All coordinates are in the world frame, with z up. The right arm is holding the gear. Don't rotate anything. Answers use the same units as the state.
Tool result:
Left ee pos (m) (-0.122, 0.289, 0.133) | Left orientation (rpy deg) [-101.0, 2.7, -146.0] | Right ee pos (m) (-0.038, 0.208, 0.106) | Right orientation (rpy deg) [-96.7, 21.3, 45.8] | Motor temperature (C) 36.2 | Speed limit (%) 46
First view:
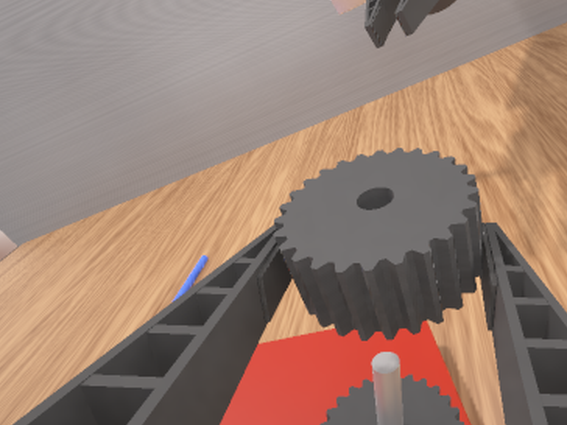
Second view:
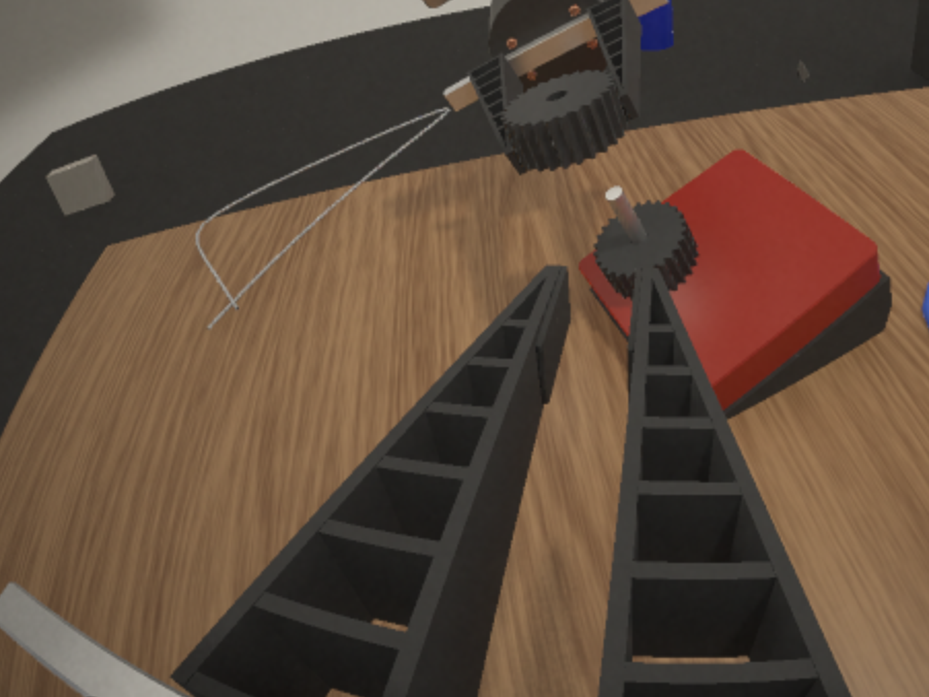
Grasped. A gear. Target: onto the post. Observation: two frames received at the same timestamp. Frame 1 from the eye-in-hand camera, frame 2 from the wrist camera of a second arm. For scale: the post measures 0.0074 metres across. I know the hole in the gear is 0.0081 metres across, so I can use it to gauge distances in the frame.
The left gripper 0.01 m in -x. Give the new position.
(-0.132, 0.289, 0.133)
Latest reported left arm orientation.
[-101.0, 2.7, -146.0]
